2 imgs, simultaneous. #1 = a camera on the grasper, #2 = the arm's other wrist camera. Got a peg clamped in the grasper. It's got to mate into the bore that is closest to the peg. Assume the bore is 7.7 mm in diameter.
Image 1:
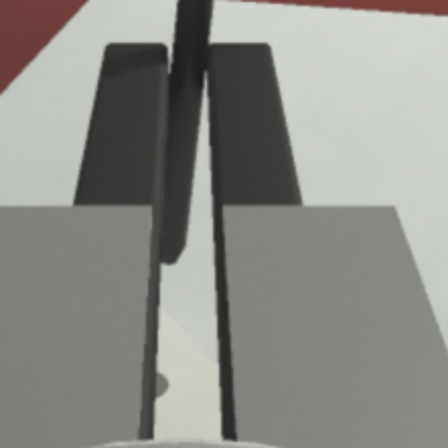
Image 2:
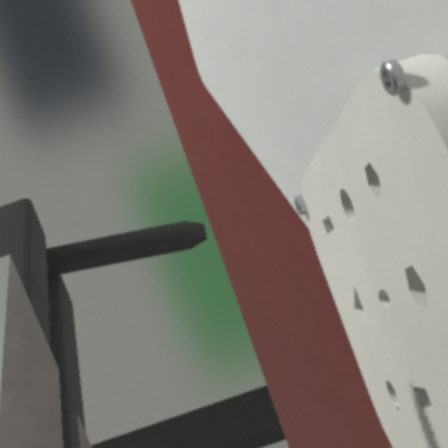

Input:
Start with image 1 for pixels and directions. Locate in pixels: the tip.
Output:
(168, 259)
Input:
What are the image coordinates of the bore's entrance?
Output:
(150, 384)
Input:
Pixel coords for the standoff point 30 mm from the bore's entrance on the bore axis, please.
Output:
(151, 262)
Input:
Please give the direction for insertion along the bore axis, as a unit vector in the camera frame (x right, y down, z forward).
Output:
[-0.02, 0.94, 0.35]
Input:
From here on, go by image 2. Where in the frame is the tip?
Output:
(205, 231)
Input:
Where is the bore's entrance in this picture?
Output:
(347, 205)
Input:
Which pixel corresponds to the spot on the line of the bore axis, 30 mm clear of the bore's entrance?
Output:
(209, 245)
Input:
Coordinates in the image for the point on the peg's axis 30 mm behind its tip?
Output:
(72, 257)
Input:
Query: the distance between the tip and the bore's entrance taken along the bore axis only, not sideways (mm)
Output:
29.9 mm
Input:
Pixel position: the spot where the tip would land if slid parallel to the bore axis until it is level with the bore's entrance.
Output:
(343, 191)
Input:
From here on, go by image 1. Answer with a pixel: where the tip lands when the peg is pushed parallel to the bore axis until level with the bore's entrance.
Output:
(165, 381)
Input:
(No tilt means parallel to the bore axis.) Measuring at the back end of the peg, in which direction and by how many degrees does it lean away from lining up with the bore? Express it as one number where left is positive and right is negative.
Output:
-4.3°
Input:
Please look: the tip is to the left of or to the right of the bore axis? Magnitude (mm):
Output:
Right, 3.1 mm
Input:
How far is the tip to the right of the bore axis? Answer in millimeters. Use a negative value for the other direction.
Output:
3.1
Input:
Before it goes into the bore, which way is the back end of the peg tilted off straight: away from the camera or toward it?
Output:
The back end is tilted 2.8° away from the camera.
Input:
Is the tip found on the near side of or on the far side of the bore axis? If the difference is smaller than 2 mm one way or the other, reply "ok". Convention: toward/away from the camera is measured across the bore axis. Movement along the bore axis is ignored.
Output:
ok
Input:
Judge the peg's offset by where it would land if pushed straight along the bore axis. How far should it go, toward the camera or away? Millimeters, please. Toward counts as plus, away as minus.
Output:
+1.0 mm
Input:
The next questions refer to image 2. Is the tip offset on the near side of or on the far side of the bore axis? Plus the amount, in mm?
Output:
Near side, 0.4 mm
